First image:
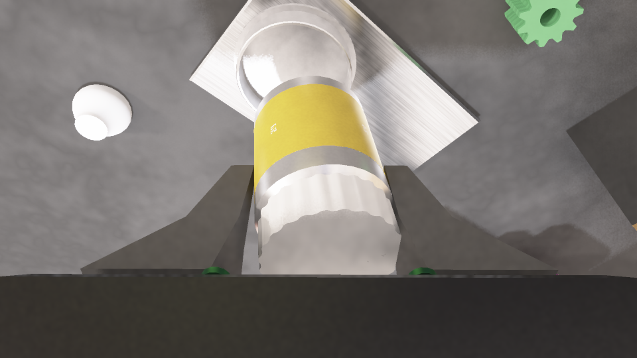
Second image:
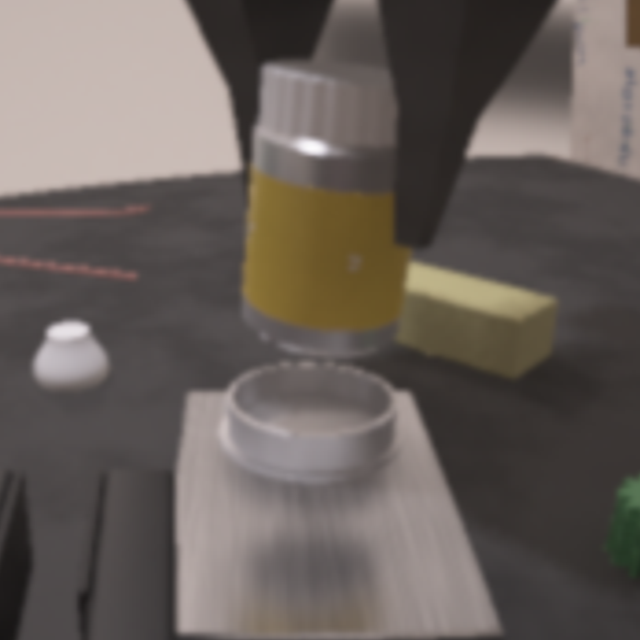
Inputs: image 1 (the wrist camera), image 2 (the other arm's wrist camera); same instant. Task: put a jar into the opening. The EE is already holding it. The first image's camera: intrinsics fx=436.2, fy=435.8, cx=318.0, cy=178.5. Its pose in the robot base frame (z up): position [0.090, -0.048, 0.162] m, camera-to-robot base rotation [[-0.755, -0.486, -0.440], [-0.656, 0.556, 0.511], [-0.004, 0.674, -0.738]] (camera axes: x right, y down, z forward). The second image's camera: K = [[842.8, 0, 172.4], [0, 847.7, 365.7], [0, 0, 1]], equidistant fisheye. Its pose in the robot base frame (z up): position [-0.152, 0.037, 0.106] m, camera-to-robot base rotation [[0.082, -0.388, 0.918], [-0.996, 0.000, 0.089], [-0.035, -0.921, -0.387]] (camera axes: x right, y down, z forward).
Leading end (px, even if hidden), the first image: (309, 121)
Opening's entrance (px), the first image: (294, 78)
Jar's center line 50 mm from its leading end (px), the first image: (327, 231)
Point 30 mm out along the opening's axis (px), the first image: (290, 125)
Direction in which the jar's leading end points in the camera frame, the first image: [-0.11, -0.67, 0.74]
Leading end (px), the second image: (320, 323)
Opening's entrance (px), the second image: (312, 395)
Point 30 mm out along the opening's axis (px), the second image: (315, 282)
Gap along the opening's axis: 22.0 mm
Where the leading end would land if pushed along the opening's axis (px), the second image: (317, 408)
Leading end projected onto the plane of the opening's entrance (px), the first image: (310, 88)
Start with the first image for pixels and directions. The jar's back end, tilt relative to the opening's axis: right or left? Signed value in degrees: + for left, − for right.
-7
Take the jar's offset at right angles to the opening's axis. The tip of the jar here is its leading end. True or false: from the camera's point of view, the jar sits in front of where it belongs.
False
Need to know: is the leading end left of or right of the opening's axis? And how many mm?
Right, 6.3 mm
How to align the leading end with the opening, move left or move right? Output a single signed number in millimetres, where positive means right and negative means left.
-6.3
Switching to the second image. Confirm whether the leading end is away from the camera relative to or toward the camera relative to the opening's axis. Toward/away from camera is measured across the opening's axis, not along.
Toward
